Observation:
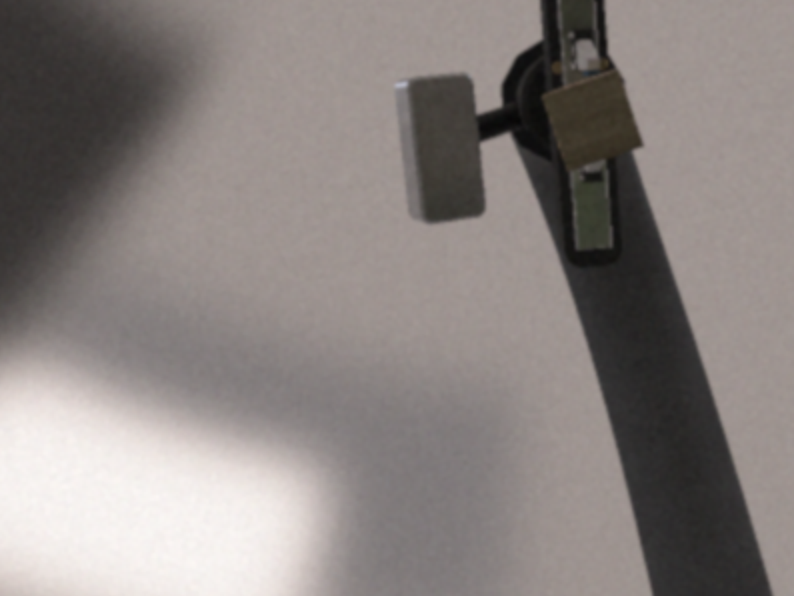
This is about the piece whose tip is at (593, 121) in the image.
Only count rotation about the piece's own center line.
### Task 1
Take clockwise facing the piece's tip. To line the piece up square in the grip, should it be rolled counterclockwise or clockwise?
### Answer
clockwise
